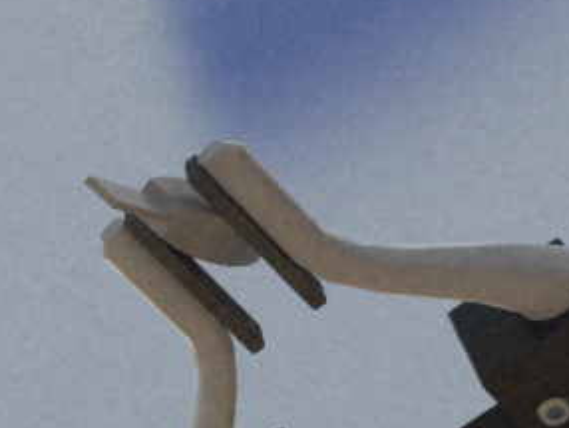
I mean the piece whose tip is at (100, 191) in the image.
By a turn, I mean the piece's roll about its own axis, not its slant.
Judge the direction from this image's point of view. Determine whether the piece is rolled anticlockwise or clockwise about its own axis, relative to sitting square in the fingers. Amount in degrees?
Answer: anticlockwise, 14.1°
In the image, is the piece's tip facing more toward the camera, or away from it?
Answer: toward
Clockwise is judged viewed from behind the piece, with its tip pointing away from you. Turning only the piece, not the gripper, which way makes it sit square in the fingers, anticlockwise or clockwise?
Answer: anticlockwise
